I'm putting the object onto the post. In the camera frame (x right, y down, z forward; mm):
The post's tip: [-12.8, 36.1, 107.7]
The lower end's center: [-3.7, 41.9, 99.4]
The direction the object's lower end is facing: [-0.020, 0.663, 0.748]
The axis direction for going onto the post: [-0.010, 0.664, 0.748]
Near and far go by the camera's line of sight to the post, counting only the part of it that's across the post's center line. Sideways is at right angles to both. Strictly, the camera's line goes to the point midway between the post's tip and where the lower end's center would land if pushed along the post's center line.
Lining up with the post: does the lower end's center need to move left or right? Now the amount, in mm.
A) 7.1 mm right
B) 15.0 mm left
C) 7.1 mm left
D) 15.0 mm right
C

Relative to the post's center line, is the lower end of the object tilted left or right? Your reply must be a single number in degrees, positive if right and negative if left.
-1

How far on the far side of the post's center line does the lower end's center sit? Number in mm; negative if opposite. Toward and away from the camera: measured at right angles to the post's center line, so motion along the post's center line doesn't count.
-11.4

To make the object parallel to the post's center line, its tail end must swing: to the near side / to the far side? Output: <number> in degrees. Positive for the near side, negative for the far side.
0
